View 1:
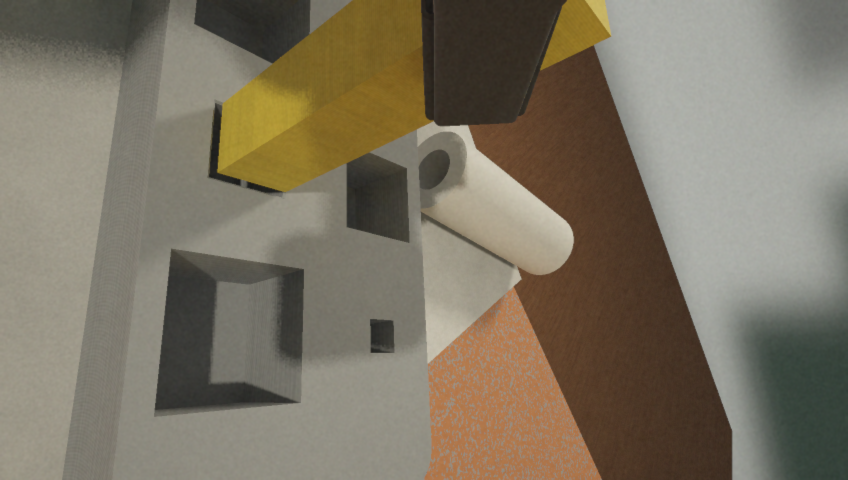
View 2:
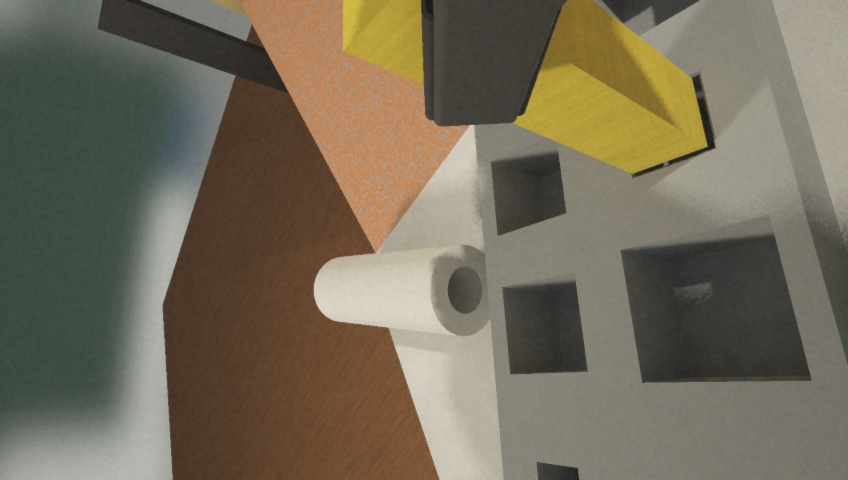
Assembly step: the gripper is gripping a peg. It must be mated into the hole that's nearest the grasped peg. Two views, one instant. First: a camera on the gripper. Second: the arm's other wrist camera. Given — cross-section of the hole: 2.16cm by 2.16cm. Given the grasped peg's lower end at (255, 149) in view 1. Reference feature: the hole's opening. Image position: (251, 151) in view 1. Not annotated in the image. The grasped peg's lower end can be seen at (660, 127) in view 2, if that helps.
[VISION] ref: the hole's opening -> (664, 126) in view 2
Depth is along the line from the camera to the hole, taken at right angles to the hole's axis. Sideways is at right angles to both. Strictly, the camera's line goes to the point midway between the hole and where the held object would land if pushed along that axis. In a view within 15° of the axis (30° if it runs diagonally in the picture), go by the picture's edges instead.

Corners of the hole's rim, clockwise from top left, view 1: (216, 101), (286, 129), (283, 197), (210, 176)
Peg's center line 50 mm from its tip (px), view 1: (381, 71)
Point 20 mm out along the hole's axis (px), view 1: (293, 125)
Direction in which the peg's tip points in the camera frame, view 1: [-0.76, 0.21, 0.62]
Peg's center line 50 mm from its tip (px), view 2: (548, 62)
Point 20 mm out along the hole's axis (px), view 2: (627, 104)
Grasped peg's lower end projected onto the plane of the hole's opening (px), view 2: (662, 128)
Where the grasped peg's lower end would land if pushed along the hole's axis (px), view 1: (253, 150)
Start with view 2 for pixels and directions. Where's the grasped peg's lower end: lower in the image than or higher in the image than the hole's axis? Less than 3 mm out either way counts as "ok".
ok
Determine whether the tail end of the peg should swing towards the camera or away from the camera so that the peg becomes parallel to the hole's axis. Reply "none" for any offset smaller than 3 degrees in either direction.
none
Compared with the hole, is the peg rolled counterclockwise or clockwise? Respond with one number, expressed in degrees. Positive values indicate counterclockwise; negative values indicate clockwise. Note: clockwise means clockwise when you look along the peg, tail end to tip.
0
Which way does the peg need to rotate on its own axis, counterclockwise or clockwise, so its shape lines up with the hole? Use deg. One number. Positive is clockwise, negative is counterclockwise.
0
